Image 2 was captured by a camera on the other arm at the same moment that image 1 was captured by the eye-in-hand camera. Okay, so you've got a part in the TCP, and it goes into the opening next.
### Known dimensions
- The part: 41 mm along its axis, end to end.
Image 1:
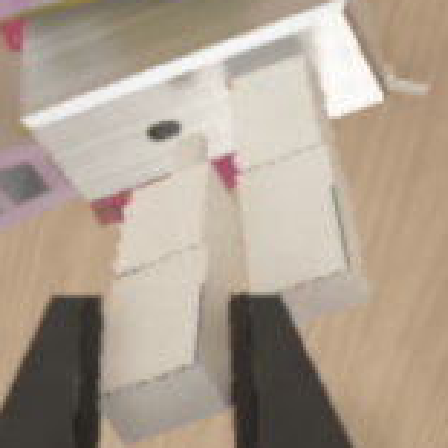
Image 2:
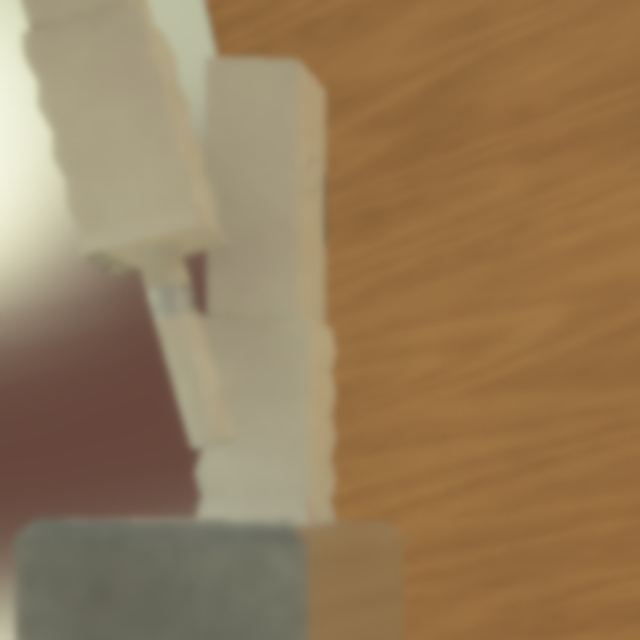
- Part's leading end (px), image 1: [192, 142]
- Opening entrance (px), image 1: [164, 130]
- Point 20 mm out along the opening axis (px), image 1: [174, 268]
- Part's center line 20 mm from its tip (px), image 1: [179, 251]
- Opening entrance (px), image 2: [222, 521]
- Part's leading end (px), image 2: [213, 444]
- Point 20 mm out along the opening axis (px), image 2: [220, 184]
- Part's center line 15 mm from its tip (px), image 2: [145, 205]
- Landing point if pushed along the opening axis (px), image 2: [214, 520]
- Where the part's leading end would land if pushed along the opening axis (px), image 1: [189, 112]

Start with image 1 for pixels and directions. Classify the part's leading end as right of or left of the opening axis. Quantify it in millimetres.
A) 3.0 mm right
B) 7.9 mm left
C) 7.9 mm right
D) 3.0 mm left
A

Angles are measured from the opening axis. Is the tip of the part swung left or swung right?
It's swung right.

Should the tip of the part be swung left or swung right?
It should be swung left.

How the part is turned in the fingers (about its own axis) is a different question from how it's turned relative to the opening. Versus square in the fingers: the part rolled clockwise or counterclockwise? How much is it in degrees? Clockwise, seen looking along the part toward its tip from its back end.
28° counterclockwise

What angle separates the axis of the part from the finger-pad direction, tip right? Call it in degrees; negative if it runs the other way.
5

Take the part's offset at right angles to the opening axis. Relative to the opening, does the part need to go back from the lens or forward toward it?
Back from the lens, 2.6 mm.

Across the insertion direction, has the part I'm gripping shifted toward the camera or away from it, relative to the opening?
It has shifted toward the camera.

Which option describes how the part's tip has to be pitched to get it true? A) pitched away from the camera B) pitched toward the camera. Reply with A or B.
B

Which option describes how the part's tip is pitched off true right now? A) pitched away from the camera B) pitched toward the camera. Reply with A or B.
A

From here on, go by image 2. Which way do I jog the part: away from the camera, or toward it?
toward
